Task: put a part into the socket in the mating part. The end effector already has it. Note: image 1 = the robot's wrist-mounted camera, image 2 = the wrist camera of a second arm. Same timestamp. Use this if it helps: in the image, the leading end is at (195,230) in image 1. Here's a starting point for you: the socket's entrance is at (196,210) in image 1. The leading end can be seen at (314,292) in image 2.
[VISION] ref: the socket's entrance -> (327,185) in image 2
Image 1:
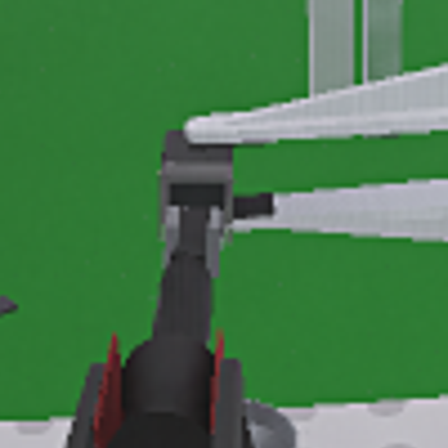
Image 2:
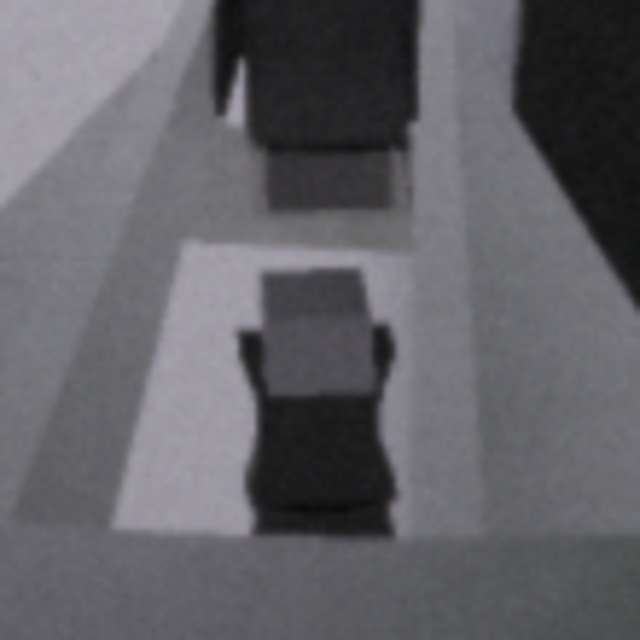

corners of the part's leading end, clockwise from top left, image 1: (170,206), (221,209), (219,254), (169,251)
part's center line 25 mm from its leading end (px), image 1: (185,297)
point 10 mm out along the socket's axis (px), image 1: (194,233)
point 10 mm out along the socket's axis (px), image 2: (329,277)
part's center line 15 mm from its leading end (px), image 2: (318,420)
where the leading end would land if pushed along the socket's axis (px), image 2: (311,185)
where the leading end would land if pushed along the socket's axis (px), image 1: (196,204)

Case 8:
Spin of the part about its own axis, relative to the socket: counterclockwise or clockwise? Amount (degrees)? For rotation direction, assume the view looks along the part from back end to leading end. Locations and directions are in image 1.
2° clockwise

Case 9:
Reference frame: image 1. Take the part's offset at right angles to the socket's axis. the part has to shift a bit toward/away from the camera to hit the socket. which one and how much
away, 1 mm

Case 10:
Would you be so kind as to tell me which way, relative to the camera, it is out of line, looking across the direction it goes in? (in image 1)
Toward the camera

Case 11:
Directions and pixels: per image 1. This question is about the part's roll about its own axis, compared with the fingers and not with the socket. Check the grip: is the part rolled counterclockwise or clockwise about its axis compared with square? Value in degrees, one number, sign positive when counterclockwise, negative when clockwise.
-7

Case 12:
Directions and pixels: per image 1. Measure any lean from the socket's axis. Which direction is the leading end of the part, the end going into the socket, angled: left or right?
right
